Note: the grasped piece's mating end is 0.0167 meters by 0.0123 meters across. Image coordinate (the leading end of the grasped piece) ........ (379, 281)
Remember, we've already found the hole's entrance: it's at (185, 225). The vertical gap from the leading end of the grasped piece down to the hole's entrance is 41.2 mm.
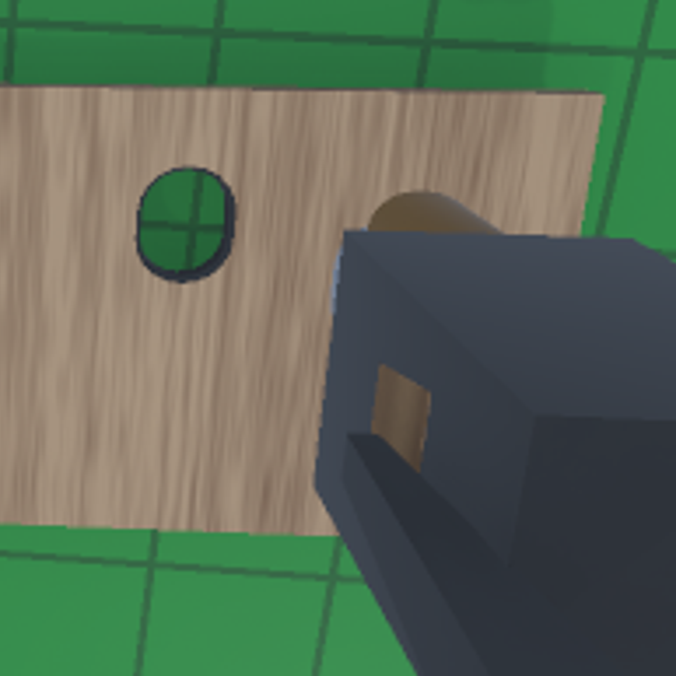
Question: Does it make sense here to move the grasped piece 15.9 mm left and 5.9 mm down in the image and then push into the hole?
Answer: Yes. It's already straight, so go ahead.
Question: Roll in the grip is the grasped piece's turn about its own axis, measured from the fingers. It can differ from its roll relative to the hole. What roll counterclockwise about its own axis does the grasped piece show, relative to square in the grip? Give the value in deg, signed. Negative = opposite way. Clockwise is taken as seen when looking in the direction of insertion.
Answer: 0
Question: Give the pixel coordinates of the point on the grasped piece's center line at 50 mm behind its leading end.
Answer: (583, 486)
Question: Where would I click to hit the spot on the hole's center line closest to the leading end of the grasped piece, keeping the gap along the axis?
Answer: (250, 320)
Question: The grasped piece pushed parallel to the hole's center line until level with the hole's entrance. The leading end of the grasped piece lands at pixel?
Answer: (285, 193)
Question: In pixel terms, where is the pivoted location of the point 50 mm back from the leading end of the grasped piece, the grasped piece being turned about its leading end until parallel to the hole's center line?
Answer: (600, 487)
